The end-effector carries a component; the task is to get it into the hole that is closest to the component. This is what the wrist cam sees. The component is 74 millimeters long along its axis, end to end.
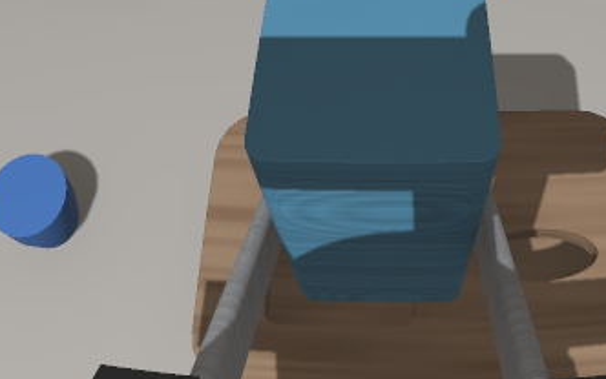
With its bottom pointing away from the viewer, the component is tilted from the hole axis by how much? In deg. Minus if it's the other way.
-2

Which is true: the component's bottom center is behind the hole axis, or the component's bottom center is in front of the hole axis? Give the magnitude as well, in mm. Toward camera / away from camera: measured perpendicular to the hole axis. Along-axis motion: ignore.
1.1 mm behind

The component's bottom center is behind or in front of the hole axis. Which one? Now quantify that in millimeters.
1.1 mm behind

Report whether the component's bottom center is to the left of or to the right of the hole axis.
Right

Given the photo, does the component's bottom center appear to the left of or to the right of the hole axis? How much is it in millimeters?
11.9 mm right
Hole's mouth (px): (340, 257)
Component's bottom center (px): (381, 229)
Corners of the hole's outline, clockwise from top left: (274, 191), (412, 193), (413, 327), (263, 324)
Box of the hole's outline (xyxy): [263, 191, 413, 327]
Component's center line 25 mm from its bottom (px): (379, 187)
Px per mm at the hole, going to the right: 3.6
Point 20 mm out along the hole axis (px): (335, 233)
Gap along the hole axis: 15.8 mm
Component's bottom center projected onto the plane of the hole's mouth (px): (381, 249)
